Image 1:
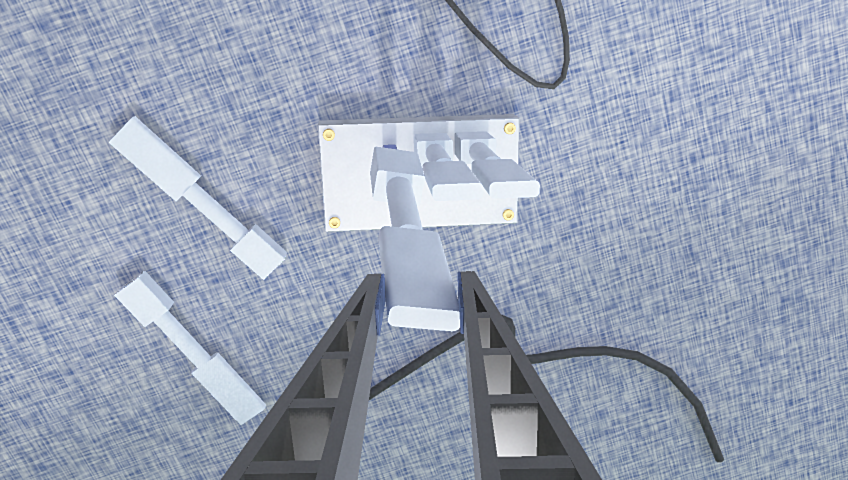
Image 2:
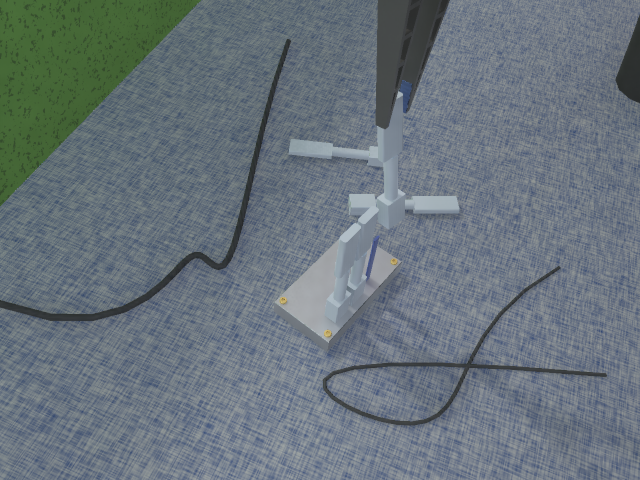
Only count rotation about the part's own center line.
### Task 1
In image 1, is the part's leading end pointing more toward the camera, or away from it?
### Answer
away

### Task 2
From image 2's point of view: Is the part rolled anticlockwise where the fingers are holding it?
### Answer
no

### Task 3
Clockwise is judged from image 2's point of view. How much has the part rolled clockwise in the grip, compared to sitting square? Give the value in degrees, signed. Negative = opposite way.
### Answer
13.1
